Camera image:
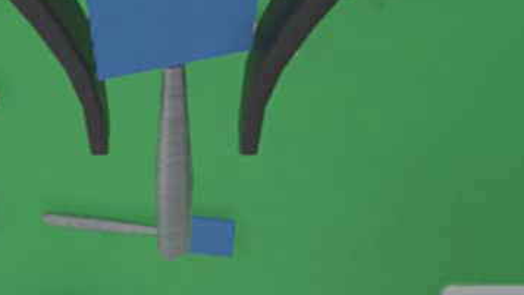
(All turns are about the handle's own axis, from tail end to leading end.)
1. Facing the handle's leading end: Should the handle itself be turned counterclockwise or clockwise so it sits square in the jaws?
counterclockwise

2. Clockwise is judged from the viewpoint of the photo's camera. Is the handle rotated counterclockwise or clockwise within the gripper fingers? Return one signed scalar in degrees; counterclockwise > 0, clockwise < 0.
+14
